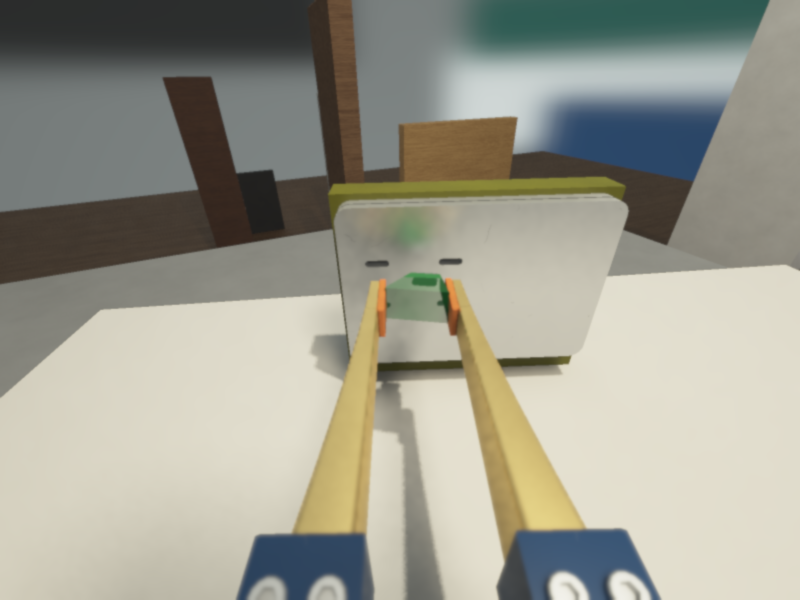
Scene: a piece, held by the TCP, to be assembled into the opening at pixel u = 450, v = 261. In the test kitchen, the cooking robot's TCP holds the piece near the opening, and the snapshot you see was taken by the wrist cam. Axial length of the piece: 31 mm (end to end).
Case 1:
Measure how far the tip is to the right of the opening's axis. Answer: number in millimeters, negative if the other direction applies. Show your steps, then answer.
Tip at [426, 275], opening at [450, 261]
Gap along the axis ≈ 9.9 mm
Pushed straight in, it lands at [424, 264]
Its miss has a component of 25.7 px to the left
Scale that way ≈ 2.23 px/mm
Offset = 25.7 / 2.23 = 11.5 mm
So: -11.5
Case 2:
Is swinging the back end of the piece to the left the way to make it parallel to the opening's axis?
no
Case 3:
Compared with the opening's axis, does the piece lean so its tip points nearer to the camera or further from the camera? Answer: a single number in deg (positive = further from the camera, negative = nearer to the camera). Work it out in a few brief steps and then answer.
Tip at [426, 275]
30 mm back along its center line: [416, 304]
If it were straight, that would be at [435, 315]
The difference has a component of 13.2 px nearer to the camera
At about 2.35 px/mm, that's 13.2 / 2.35 = 5.6 mm
Its back end leans asin(5.6 / 30) = 11° that way, so its tip points further from the camera
So: 11
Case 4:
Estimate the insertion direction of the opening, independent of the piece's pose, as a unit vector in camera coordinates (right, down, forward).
[-0.03, -0.53, 0.85]
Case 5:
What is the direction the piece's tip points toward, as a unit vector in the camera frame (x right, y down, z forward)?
[0.19, -0.41, 0.89]
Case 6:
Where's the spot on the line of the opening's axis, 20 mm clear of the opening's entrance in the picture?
[458, 283]
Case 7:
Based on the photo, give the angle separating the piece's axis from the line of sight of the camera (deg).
22 deg
